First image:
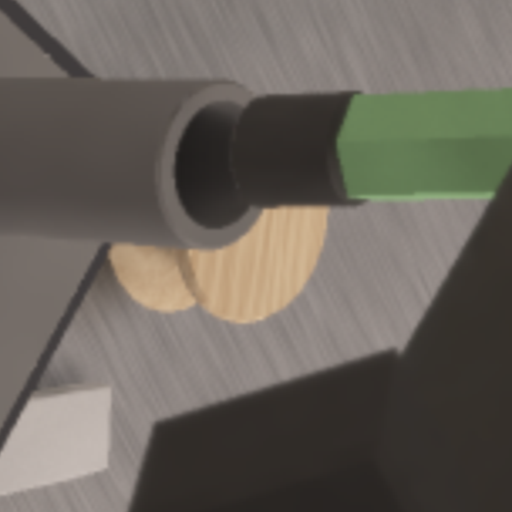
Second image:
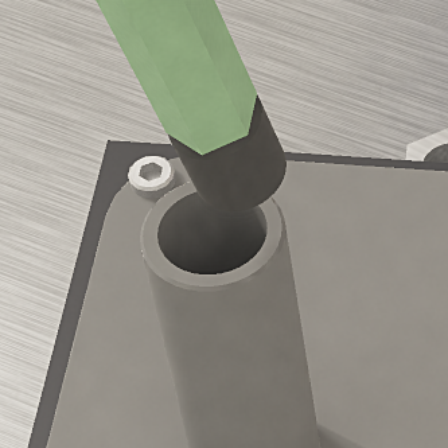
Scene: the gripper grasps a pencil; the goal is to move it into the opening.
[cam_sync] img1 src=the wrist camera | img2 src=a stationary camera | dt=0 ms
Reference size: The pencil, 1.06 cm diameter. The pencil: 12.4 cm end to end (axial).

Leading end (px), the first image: (255, 151)
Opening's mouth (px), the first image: (220, 164)
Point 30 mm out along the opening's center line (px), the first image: (449, 173)
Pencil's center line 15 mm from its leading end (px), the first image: (389, 147)
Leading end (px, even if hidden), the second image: (242, 175)
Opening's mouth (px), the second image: (212, 231)
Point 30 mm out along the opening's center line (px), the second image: (176, 48)
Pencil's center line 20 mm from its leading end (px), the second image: (191, 71)
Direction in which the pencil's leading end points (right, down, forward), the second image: [0.19, 0.41, 0.89]
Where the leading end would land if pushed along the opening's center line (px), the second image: (251, 226)
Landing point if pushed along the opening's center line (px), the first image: (190, 149)
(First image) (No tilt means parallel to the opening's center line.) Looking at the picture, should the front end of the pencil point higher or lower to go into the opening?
higher
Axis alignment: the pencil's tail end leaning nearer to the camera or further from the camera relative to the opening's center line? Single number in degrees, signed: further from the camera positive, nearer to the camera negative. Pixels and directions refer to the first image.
11
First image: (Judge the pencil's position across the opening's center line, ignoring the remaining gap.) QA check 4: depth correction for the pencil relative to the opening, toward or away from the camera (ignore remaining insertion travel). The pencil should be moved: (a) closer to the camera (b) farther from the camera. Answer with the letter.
b
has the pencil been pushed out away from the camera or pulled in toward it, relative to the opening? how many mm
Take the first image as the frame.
pulled in toward the camera, 4 mm
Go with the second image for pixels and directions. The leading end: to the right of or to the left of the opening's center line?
Right
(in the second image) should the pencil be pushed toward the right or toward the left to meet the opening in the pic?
toward the left
